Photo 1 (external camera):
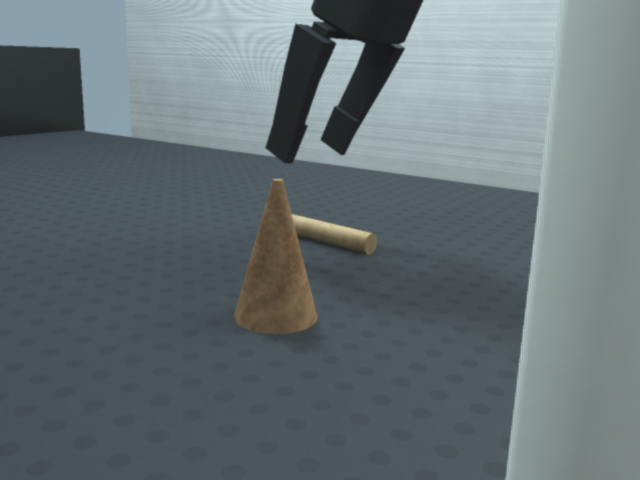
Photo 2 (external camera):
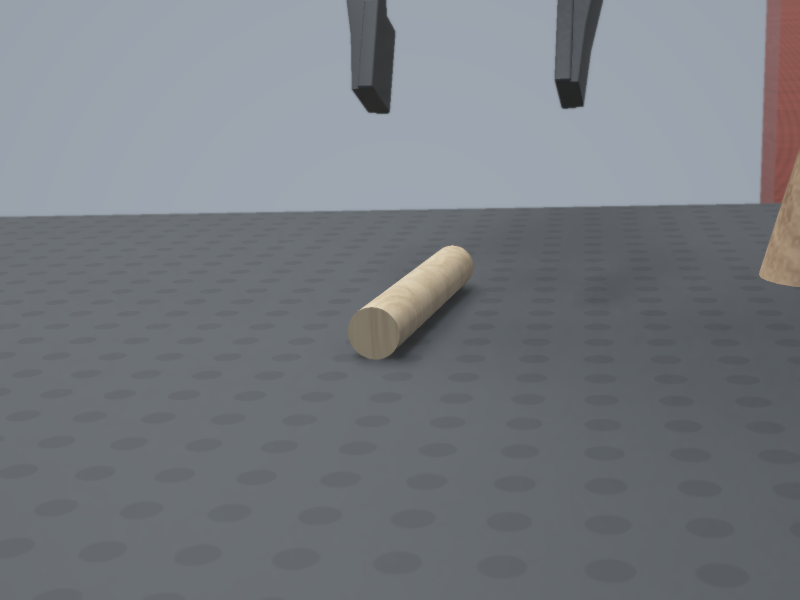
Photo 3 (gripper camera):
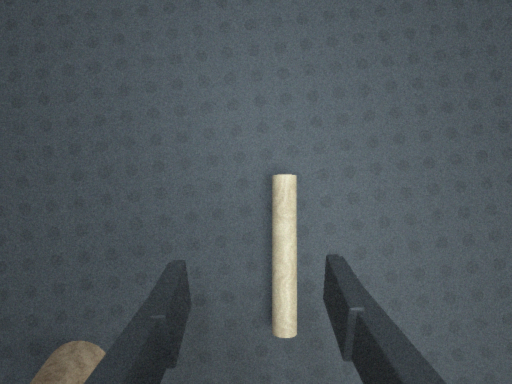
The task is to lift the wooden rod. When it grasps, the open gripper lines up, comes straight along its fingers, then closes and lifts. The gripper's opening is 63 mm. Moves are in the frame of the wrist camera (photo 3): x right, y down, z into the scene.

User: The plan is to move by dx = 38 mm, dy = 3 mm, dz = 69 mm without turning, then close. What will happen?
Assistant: It's held firmly, and lifts cleanly.
